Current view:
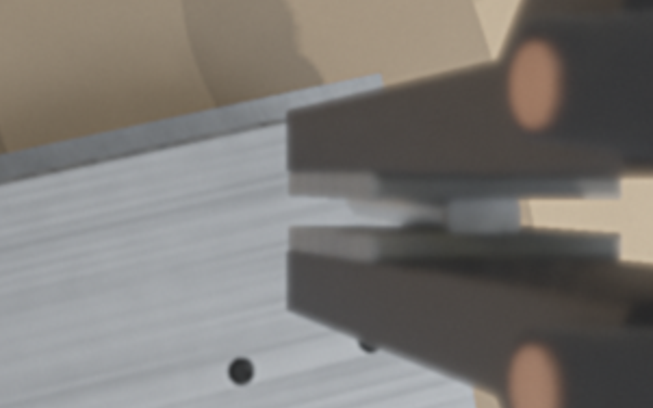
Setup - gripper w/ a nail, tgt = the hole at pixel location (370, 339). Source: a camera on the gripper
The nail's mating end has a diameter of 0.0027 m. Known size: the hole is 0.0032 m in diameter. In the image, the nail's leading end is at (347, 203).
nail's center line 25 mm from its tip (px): (474, 215)
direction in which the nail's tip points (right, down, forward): [-0.19, -0.01, 0.98]
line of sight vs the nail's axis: 23 degrees
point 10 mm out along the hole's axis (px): (409, 349)
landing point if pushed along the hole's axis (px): (243, 195)
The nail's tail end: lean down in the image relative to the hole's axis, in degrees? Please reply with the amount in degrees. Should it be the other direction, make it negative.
1
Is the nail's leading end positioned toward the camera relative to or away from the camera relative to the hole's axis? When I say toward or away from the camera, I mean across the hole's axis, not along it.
toward
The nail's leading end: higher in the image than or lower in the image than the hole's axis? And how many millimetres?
higher, 13.0 mm
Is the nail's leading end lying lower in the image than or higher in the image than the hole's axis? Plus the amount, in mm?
higher, 13.0 mm
